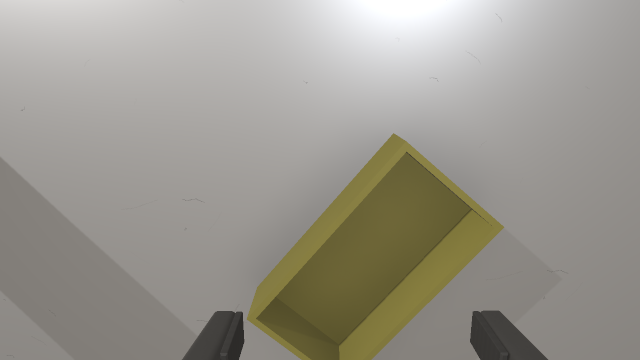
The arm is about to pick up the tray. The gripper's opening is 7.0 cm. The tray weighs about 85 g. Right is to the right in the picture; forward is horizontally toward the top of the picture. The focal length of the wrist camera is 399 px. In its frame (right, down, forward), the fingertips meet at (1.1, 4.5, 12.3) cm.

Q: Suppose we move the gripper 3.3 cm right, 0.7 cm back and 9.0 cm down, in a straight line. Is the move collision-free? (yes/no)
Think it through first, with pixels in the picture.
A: Path of the gripper's tip: (356, 326) to (404, 239)
Height above the table: 14.5 cm to 5.5 cm
Nothing is in the way.
Answer: yes

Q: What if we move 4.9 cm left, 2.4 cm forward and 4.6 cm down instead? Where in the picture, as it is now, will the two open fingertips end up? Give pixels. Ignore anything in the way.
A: (144, 209) and (315, 208)

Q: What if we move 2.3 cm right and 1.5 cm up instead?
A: (317, 358) and (575, 357)

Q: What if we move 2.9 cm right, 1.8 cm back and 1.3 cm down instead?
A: (336, 351) and (537, 351)

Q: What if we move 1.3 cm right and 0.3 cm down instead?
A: (286, 321) and (508, 321)
